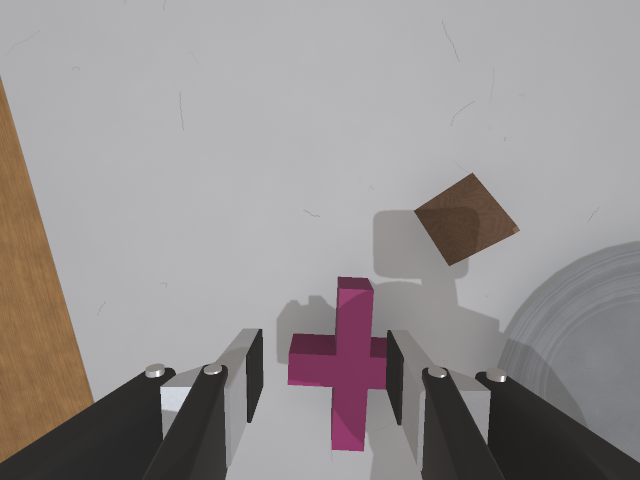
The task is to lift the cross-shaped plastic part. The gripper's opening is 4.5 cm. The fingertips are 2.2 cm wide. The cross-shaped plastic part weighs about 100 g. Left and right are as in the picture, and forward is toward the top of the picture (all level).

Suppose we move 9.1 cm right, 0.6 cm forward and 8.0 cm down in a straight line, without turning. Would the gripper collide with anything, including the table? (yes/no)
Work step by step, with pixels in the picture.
Path of the gripper's tip: [324, 358] to [480, 287]
Height above the table: 12.0 cm to 4.0 cm
Nothing is in the way.
Answer: no
